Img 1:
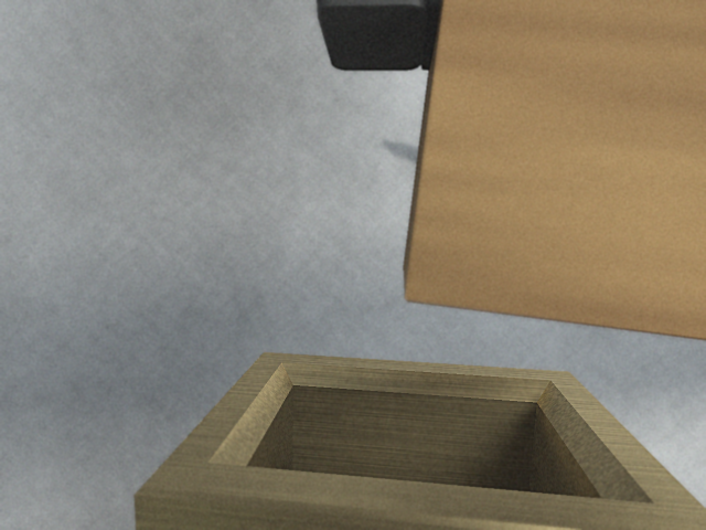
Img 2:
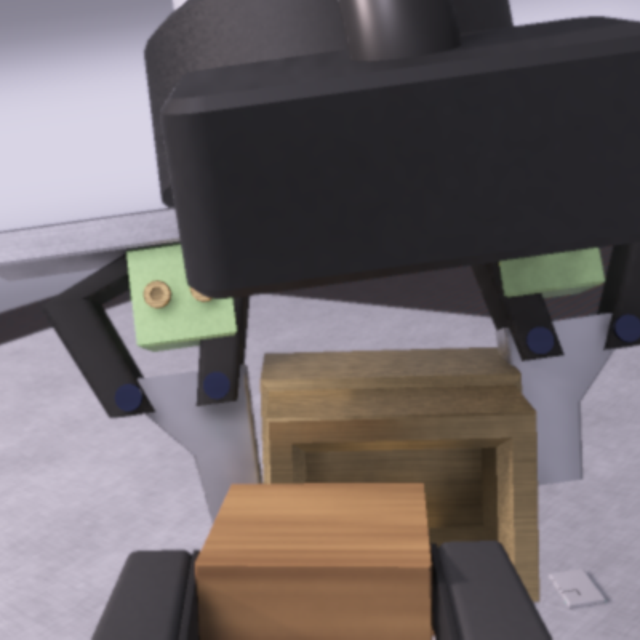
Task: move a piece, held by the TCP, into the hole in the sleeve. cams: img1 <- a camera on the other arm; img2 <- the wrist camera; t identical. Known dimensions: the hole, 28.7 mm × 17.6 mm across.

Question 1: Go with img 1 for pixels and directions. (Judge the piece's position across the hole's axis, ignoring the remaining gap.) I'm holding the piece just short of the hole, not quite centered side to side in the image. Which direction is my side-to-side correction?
Leftward.
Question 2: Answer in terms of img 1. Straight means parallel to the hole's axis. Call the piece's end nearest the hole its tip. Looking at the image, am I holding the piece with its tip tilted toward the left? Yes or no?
Yes
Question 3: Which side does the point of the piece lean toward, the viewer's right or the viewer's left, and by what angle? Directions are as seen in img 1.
The viewer's left, 5°
